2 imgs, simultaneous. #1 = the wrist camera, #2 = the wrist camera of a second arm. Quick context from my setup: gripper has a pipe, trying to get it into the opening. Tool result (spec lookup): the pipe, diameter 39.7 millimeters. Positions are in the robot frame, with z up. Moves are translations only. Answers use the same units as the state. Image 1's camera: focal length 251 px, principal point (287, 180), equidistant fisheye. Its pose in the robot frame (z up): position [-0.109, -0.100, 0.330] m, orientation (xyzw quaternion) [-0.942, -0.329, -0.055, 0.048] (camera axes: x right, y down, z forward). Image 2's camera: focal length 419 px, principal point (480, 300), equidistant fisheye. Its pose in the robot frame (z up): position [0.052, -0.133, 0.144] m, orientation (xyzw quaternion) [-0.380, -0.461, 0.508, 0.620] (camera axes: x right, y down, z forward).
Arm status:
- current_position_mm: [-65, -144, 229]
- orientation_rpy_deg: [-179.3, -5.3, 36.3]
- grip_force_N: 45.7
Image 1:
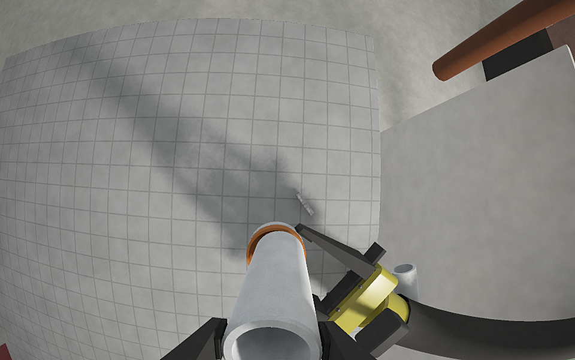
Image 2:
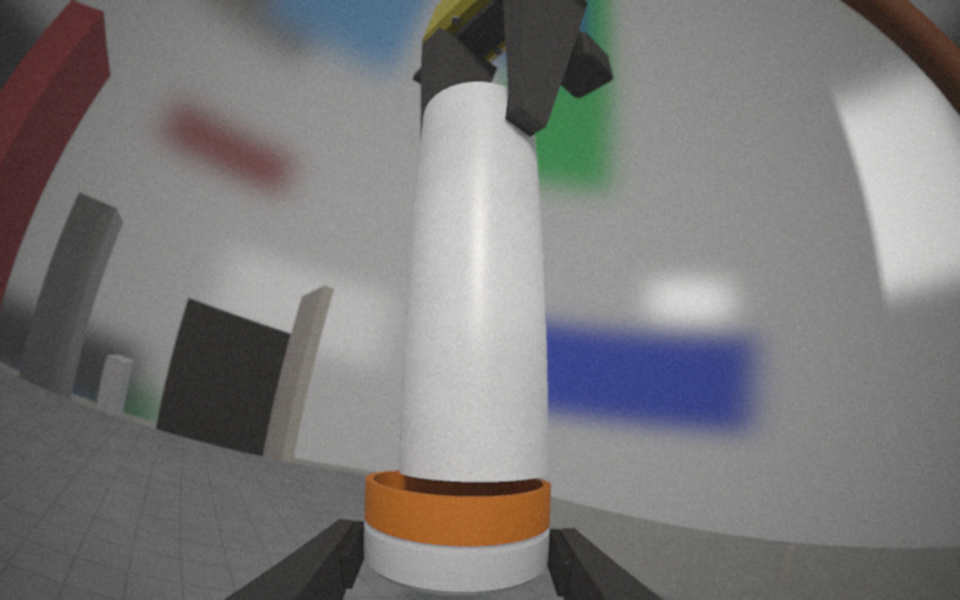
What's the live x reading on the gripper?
-65

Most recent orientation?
[-179.3, -5.3, 36.3]
